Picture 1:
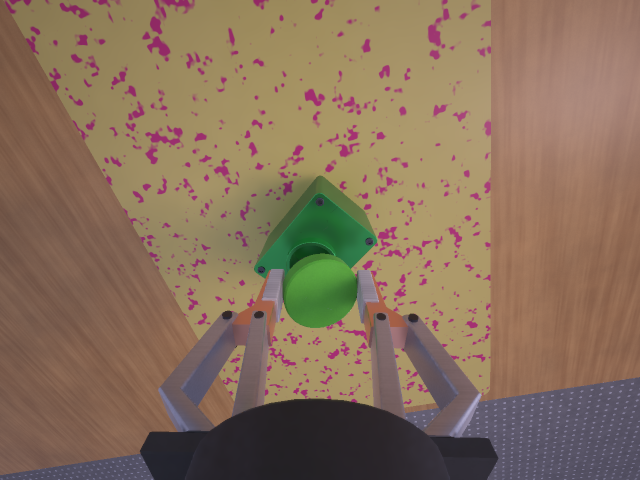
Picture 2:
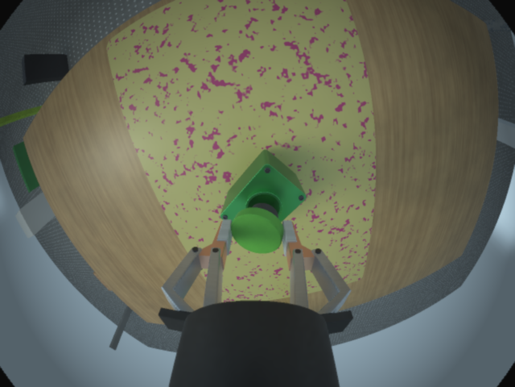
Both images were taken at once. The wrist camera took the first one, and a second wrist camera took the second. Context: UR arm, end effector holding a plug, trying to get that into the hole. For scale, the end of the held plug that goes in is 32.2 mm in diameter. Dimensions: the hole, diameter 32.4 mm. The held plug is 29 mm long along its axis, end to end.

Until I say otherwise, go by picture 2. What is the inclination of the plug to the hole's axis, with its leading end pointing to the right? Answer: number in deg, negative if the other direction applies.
16
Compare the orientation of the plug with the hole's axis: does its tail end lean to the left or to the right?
Left
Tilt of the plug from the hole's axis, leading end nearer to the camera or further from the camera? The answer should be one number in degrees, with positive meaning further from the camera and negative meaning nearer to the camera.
-5
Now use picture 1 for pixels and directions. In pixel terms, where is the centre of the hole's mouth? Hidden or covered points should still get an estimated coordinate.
(311, 265)
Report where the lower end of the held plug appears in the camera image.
(311, 274)
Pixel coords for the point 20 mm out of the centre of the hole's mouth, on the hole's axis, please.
(310, 280)
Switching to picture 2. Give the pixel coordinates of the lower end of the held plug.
(264, 215)
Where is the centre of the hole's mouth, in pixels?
(263, 208)
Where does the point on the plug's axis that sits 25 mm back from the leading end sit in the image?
(256, 232)
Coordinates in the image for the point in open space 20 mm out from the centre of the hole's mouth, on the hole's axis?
(264, 220)
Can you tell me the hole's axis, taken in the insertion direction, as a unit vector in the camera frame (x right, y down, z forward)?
[0.01, -0.48, 0.88]
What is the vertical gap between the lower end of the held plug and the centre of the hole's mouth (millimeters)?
11.7 mm
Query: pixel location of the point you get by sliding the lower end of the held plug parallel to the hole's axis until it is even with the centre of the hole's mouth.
(263, 208)
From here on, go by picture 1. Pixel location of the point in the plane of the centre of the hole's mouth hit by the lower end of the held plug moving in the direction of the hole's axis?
(311, 265)
